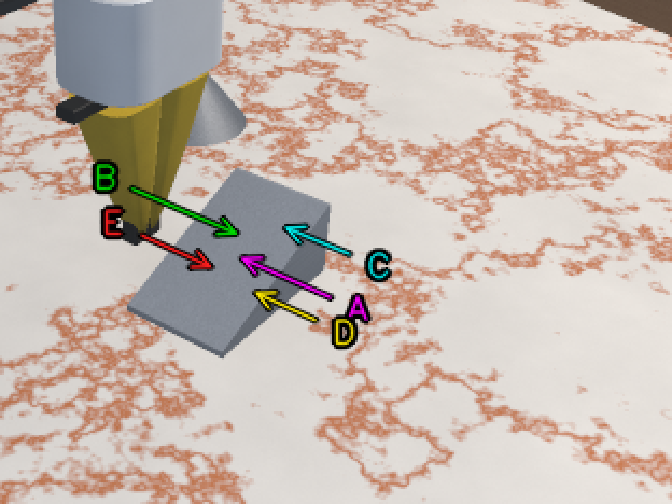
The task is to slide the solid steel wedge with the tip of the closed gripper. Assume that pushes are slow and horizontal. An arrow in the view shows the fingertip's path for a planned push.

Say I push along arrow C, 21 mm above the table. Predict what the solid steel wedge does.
It slides, and turns counterclockwise by about 15° (seen from above).
